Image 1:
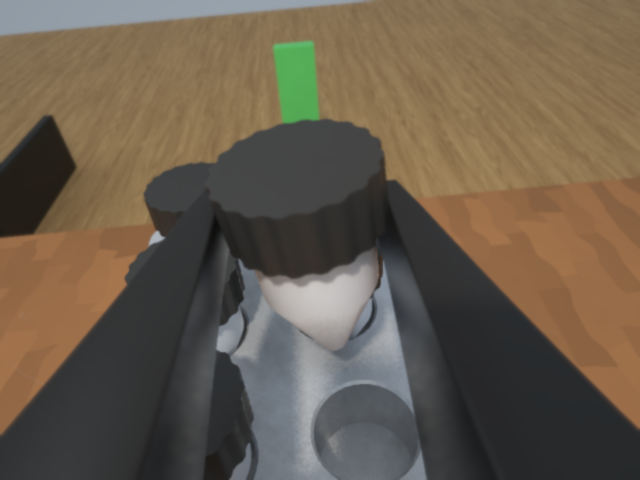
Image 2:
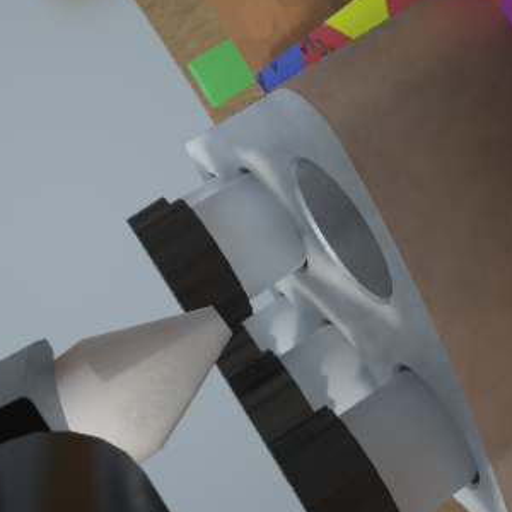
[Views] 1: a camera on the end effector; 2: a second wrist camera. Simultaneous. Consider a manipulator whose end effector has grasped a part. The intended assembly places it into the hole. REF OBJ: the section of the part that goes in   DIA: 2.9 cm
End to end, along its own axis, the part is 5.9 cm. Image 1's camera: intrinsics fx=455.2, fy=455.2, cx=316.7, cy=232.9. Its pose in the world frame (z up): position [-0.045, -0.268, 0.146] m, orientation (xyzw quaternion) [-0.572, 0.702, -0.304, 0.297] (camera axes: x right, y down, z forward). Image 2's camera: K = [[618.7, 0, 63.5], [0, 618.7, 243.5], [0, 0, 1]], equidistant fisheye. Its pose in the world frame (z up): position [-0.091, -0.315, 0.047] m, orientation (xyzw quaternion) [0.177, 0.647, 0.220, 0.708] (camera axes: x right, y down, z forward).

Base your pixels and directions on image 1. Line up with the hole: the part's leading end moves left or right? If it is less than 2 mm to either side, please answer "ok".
Right

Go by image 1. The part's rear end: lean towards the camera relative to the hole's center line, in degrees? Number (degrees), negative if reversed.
0

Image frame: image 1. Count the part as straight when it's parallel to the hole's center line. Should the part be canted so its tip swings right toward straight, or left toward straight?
Left

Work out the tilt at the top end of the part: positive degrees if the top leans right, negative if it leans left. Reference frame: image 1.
-6°

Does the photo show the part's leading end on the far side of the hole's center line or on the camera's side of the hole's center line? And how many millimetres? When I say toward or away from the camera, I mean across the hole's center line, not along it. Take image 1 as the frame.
Far side, 12.3 mm

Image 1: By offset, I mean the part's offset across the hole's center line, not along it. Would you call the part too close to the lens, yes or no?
No

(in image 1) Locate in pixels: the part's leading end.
(334, 339)

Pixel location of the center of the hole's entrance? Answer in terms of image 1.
(365, 429)

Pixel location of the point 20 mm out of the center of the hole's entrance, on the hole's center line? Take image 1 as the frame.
(365, 392)

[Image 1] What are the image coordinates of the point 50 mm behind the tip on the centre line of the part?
(301, 196)

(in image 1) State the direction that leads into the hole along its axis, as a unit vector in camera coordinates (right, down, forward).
[0.07, 0.77, 0.64]

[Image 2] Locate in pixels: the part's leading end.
(222, 319)

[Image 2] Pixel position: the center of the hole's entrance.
(339, 231)

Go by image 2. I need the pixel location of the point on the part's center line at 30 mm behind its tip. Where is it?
(108, 403)

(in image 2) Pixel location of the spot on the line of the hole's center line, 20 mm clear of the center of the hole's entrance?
(253, 289)

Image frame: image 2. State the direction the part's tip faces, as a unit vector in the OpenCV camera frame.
[0.78, -0.61, -0.12]

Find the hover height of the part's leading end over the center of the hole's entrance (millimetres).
27.1 mm

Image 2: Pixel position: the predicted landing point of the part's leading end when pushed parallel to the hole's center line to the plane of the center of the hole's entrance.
(328, 249)

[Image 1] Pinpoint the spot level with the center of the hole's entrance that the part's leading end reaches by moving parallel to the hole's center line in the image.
(338, 392)

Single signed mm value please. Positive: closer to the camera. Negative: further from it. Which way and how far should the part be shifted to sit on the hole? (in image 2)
14.6
